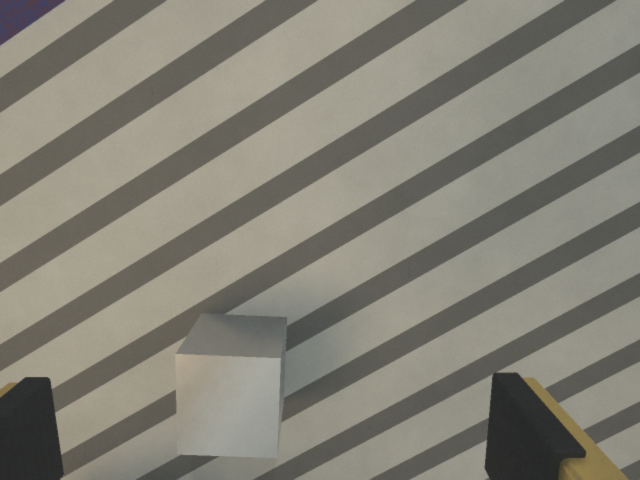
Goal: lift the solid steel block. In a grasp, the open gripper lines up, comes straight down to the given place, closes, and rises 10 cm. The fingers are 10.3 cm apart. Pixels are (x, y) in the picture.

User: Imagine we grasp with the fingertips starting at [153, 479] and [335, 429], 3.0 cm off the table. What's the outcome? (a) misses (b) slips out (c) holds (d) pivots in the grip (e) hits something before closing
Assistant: b
